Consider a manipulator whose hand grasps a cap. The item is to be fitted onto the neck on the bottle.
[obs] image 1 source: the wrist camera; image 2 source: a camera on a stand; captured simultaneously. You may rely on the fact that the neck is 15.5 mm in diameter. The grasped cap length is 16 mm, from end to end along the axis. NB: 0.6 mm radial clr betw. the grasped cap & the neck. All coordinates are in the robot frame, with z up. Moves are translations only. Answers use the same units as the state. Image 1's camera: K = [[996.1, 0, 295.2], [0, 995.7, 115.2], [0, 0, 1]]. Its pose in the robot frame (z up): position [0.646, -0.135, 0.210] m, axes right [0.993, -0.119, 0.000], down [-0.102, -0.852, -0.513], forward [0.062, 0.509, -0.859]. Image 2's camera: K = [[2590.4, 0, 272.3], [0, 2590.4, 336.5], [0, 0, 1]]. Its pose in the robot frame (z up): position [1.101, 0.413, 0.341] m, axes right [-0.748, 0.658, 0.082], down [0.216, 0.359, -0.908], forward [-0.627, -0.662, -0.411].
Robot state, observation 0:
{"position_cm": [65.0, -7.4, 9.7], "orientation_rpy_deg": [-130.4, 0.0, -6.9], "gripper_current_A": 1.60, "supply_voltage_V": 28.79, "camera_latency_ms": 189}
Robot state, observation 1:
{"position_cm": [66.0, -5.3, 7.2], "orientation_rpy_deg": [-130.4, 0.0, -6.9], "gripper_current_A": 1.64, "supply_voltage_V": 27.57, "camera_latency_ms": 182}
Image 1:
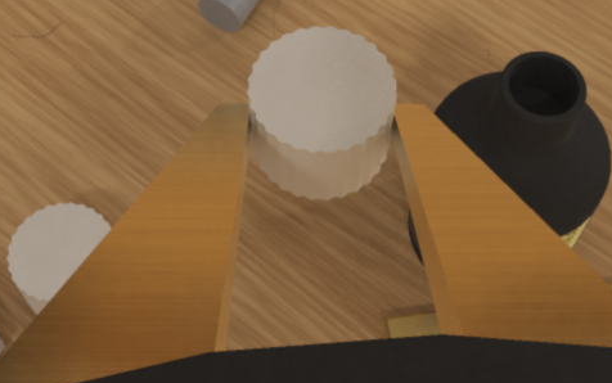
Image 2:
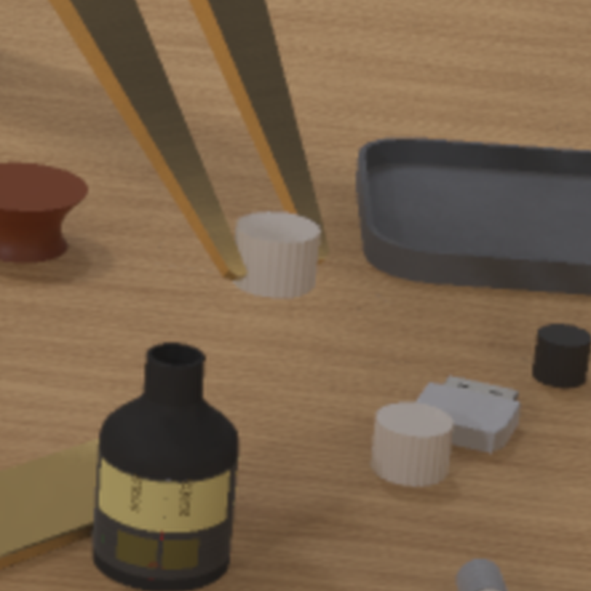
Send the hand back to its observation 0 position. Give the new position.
[65.0, -7.4, 9.7]

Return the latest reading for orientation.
[-130.4, 0.0, -6.9]
